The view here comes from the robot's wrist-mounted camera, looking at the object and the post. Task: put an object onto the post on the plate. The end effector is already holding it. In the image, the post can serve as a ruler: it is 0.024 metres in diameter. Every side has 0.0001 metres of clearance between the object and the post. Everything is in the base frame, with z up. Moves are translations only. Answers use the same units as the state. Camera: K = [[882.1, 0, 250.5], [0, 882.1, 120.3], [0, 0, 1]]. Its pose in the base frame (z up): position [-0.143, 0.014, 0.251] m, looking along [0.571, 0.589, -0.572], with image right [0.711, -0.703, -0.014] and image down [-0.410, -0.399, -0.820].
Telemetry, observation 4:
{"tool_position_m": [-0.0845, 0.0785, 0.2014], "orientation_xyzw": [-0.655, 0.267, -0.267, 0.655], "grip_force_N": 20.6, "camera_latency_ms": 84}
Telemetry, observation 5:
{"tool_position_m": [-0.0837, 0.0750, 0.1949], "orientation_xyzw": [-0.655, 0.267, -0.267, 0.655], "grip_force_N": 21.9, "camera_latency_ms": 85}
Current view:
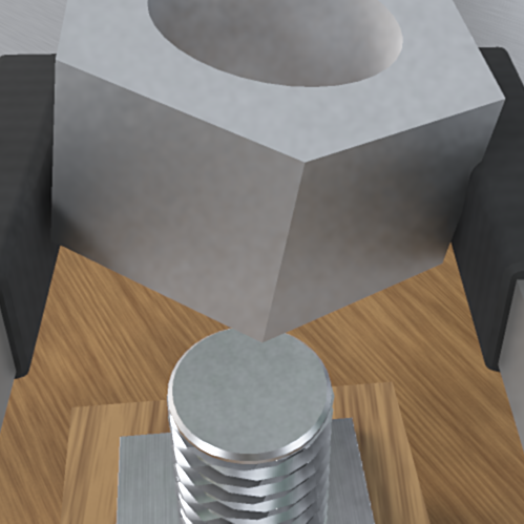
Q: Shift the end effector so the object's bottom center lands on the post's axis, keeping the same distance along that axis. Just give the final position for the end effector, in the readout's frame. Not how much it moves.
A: [-0.0793, 0.0797, 0.1949]
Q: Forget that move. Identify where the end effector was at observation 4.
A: [-0.0845, 0.0785, 0.2014]
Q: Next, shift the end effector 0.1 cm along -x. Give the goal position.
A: [-0.0847, 0.0750, 0.1949]
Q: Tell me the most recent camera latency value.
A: 85 ms
